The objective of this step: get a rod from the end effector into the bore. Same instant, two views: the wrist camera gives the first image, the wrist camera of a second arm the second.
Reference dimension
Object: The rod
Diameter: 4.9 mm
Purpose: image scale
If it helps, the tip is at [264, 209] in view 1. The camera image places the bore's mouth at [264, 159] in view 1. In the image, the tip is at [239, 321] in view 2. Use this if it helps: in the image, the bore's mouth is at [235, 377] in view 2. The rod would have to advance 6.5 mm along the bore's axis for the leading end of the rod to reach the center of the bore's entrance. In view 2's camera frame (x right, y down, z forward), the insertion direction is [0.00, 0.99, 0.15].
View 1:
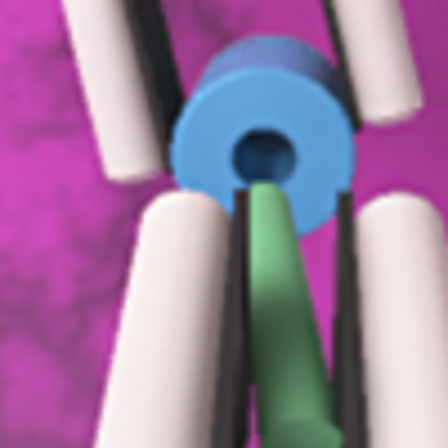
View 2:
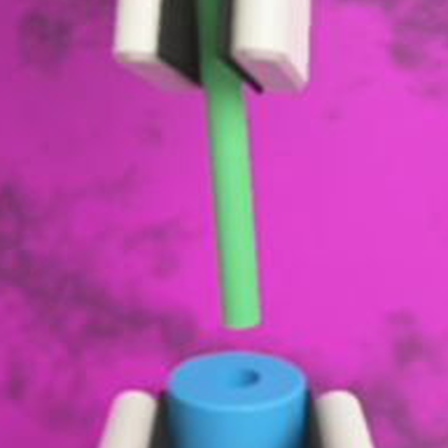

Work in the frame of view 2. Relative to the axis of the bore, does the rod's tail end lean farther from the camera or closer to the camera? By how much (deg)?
farther, 1.3°
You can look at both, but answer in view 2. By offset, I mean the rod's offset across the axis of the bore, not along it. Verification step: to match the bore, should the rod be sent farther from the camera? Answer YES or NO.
NO
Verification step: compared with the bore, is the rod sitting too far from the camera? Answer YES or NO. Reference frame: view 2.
YES
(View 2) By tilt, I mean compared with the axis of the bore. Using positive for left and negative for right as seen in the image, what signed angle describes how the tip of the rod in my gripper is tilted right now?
-4.1°
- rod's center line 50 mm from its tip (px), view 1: [299, 435]
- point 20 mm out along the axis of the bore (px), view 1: [255, 214]
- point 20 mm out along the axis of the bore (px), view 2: [235, 224]
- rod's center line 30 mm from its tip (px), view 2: [222, 86]
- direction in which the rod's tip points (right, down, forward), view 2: [0.07, 0.99, 0.13]
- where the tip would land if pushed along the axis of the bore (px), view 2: [239, 367]
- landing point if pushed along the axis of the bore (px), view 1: [266, 191]
